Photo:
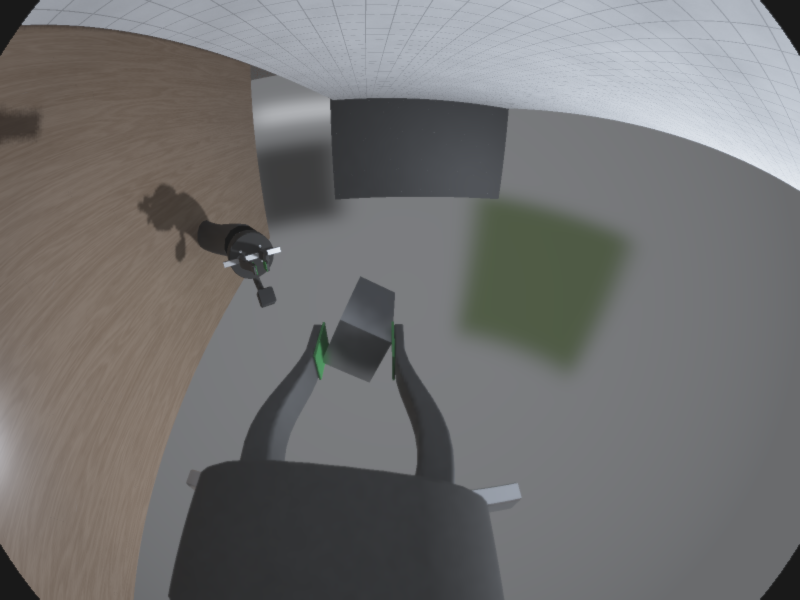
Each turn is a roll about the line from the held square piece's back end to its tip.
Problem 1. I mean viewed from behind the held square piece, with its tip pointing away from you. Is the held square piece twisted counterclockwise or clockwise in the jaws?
Clockwise
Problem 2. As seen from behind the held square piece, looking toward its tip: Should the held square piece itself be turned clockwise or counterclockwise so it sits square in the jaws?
Counterclockwise
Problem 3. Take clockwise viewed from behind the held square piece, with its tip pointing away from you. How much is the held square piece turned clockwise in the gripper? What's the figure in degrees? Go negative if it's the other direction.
27
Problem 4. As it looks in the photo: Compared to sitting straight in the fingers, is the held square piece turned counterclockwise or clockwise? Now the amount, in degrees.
27° clockwise
